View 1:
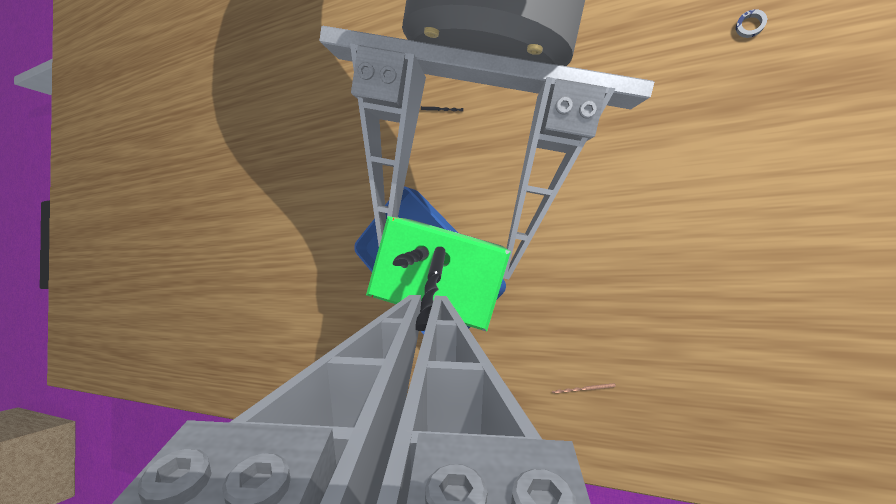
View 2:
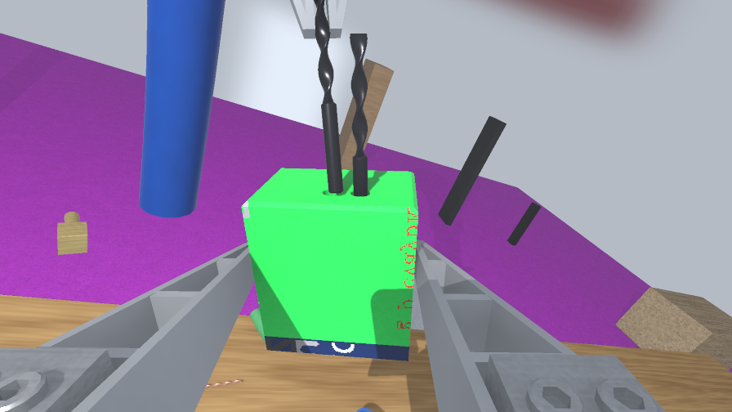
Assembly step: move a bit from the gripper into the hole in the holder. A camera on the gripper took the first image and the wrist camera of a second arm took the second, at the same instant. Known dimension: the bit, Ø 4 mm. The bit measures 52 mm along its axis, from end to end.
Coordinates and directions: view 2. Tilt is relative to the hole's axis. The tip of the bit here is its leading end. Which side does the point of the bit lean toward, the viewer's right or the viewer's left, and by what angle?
The viewer's right, 2°
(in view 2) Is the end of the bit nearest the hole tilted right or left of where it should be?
right
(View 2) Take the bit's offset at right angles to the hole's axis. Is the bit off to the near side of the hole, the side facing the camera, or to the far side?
near
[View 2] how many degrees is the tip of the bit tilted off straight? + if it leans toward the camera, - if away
+17°
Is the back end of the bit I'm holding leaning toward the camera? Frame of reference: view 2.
No.
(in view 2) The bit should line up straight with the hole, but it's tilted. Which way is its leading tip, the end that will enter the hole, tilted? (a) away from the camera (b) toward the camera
b
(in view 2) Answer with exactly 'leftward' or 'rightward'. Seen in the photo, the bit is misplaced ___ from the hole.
rightward
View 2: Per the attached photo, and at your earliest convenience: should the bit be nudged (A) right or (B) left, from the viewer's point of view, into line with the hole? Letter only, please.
B
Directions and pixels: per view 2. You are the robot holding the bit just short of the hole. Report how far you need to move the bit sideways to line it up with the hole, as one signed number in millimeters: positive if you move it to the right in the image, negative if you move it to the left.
-1.0 mm
